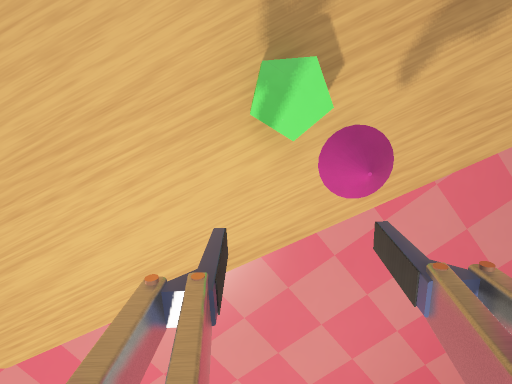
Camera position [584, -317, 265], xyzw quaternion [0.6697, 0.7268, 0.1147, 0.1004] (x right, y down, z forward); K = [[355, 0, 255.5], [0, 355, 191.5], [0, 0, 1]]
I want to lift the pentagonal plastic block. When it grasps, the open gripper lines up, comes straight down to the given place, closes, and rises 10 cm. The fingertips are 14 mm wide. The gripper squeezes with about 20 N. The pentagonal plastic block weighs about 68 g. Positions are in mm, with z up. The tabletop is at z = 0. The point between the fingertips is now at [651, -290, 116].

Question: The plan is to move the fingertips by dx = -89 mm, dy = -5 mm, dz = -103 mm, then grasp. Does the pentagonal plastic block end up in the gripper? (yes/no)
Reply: no

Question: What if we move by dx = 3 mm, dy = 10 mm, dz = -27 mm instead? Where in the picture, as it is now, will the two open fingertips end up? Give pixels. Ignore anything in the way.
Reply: [249, 226] and [374, 220]

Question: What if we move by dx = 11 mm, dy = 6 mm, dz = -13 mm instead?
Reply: [240, 250] and [373, 245]
